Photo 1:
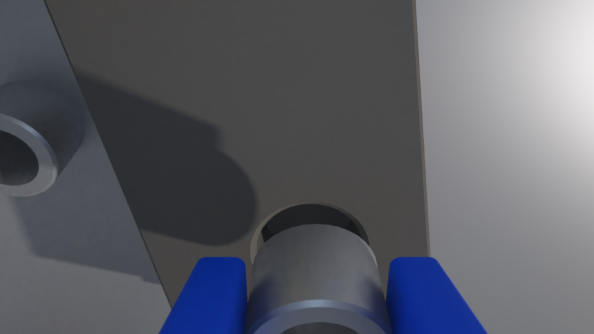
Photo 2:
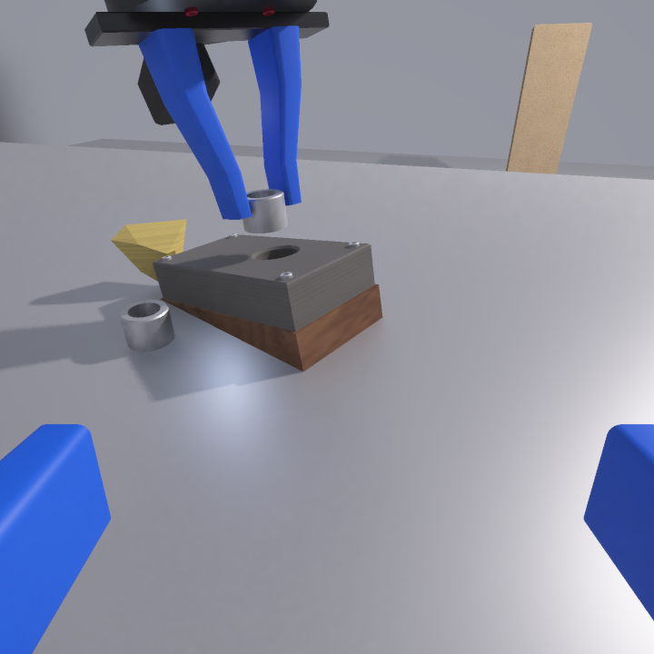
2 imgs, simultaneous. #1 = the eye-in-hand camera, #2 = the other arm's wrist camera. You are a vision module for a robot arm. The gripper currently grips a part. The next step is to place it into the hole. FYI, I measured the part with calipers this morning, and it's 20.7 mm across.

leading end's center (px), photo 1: (314, 272)
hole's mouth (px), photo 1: (309, 253)
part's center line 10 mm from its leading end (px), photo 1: (317, 323)
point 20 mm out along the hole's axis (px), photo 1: (314, 332)
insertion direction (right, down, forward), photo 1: [-0.01, -0.43, 0.90]
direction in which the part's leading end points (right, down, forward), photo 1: [0.00, -0.52, 0.85]
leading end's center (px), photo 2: (266, 226)
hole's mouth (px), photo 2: (275, 252)
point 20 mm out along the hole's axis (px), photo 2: (267, 210)
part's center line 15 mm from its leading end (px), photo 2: (261, 194)
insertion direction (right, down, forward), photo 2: [0.14, 0.90, 0.41]
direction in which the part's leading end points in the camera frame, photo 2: [0.08, 0.87, 0.49]
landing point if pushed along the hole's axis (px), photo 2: (270, 251)
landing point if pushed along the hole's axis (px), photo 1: (311, 231)
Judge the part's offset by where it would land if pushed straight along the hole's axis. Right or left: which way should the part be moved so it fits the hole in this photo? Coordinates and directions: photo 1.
left
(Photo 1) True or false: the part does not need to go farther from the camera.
False
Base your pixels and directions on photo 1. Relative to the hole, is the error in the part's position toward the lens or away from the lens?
Toward the lens
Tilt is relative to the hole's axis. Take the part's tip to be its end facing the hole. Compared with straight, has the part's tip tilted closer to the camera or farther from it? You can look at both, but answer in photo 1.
Closer to the camera.
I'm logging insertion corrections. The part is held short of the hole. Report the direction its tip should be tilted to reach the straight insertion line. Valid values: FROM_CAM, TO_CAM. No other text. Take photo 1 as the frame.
FROM_CAM
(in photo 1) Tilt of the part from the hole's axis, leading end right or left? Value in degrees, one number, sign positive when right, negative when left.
1
